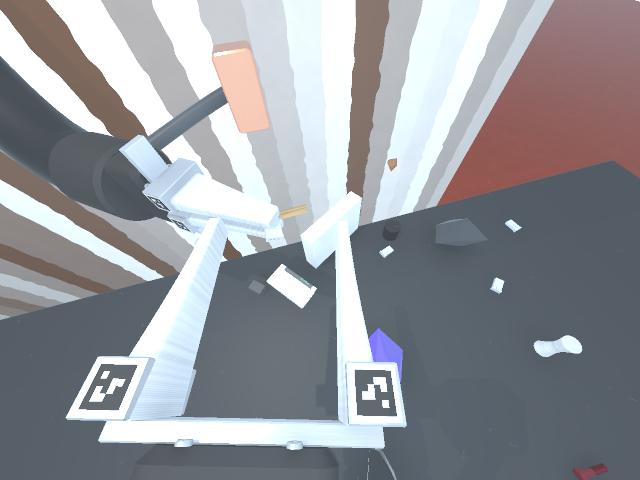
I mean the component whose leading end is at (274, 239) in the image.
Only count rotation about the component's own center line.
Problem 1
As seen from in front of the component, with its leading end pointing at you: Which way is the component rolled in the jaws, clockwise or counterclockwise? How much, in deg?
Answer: 18° clockwise

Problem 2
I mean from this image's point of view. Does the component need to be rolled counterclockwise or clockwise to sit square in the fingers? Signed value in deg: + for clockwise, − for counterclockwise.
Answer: -18

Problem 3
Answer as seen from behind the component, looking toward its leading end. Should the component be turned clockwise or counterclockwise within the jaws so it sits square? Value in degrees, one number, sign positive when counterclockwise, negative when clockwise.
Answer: -18

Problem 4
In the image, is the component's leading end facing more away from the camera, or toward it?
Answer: toward

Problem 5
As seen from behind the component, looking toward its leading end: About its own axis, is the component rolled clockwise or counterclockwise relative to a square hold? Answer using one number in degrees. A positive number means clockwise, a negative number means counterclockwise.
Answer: -18
